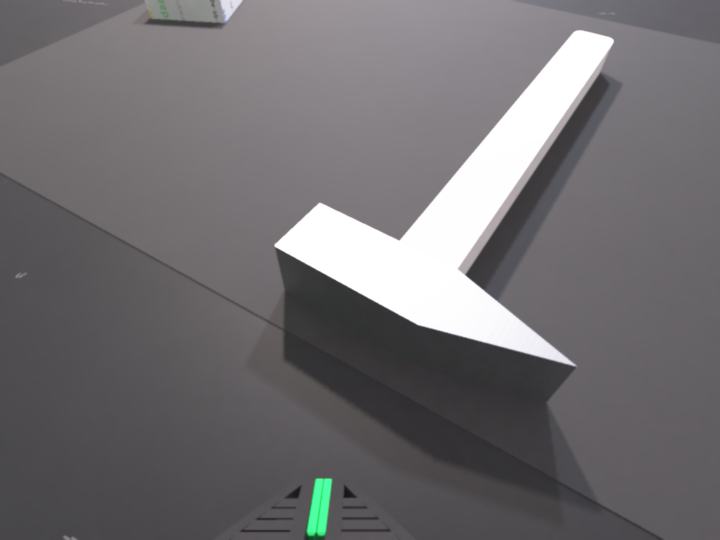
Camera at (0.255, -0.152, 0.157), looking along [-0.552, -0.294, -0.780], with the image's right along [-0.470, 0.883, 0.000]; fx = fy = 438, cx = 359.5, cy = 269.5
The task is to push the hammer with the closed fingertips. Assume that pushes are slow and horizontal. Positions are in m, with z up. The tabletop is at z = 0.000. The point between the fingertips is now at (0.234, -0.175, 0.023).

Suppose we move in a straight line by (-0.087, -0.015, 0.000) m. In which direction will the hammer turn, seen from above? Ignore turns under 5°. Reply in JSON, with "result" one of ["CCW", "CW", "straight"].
{"result": "straight"}

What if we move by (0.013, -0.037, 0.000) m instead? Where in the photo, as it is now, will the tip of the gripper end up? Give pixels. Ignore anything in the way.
(193, 462)
